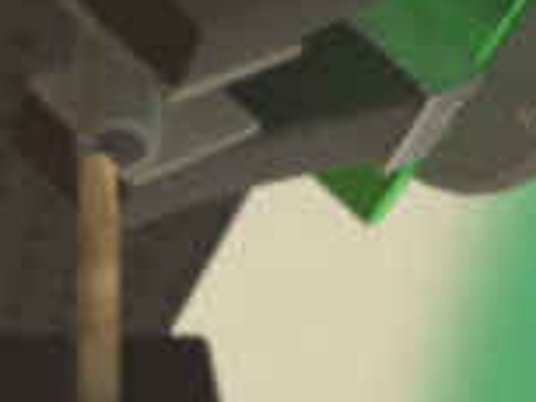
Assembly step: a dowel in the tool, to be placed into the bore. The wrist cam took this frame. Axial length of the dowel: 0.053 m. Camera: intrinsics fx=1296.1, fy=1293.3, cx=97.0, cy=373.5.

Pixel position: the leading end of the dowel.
(97, 156)

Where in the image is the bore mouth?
(118, 149)

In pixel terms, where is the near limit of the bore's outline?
(118, 130)

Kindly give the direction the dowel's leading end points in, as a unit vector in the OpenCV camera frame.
[0.00, -0.92, 0.39]

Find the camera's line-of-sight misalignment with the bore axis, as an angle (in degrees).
47

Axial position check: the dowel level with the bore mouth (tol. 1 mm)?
Yes

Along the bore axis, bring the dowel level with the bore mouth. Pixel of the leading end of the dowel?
(97, 154)

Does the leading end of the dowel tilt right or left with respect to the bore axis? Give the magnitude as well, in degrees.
1° right

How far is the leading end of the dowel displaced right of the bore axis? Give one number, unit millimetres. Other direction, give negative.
-2

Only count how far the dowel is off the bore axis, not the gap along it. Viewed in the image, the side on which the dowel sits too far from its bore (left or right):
Left

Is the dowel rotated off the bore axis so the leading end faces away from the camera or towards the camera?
Towards
